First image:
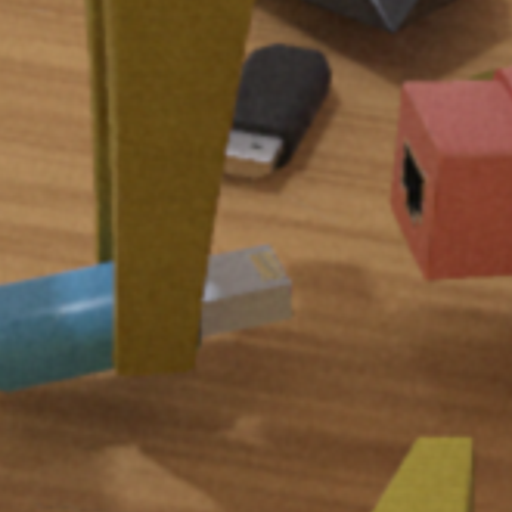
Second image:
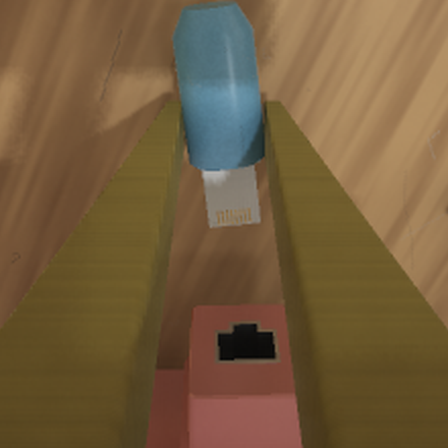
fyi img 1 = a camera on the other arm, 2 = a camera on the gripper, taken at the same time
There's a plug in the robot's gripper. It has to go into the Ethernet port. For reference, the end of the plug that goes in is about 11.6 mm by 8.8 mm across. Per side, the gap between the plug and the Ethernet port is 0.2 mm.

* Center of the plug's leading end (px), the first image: (281,280)
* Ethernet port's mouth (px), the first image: (413,180)
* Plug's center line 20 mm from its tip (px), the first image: (155,306)
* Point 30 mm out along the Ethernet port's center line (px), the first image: (222,189)
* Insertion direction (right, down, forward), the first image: [0.95, -0.04, 0.31]
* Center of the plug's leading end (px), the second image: (235,217)
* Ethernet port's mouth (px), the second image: (246,345)
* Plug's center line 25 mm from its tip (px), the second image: (222,115)
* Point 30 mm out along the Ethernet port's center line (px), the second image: (248,225)
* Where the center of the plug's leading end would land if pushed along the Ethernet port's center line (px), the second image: (234,290)
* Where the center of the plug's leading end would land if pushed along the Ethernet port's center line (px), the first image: (407,273)
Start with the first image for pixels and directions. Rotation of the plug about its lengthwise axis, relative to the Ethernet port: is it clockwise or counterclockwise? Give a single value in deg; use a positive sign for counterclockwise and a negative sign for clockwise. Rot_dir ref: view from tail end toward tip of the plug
-1
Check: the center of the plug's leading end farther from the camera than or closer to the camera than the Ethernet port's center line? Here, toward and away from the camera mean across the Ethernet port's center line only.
Farther
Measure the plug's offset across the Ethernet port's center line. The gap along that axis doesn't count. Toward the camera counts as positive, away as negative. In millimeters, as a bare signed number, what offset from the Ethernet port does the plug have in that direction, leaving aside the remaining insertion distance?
-7
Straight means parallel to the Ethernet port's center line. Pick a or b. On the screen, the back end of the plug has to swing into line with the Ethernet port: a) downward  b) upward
b
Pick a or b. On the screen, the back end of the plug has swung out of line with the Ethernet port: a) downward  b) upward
a
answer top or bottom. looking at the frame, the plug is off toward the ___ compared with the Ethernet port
bottom
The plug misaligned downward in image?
Yes
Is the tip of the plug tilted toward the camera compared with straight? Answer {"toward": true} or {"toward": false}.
{"toward": false}
